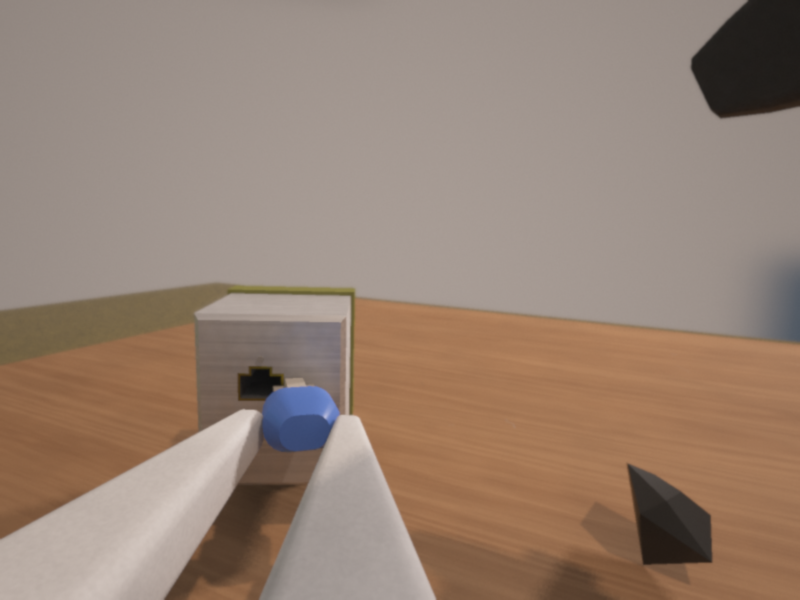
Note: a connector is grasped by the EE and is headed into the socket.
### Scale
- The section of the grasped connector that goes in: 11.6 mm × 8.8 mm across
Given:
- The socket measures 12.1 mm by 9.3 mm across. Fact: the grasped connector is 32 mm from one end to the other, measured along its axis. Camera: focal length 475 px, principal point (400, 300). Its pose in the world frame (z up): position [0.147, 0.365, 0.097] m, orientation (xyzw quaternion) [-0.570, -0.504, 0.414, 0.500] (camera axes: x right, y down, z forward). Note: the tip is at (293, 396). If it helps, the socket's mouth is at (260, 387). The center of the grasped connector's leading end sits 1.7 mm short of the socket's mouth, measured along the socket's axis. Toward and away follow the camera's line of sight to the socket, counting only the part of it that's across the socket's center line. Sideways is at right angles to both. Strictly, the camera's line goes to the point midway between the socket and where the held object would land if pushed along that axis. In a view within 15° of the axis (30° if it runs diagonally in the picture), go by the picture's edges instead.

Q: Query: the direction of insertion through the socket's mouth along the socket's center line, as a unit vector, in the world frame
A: [-1.00, 0.08, 0.00]

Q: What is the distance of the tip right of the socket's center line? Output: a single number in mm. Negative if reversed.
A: 9.8

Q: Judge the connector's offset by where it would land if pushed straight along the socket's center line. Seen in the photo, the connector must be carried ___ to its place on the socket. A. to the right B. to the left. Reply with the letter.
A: B

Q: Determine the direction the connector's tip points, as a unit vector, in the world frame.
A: [-0.98, -0.14, -0.09]

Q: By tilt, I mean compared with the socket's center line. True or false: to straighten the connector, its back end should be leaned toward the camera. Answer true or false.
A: false

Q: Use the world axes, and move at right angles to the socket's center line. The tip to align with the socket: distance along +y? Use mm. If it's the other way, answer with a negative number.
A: -9.8

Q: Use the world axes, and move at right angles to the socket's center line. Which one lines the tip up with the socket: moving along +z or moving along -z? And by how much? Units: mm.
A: +z, 2.2 mm

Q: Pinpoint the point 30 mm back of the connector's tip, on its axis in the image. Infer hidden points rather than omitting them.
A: (304, 429)

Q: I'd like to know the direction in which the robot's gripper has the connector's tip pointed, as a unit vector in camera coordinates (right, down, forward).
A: [-0.29, -0.07, 0.95]

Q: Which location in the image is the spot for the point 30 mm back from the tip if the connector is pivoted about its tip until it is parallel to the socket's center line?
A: (274, 442)

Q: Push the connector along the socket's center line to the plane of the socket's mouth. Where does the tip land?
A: (294, 394)
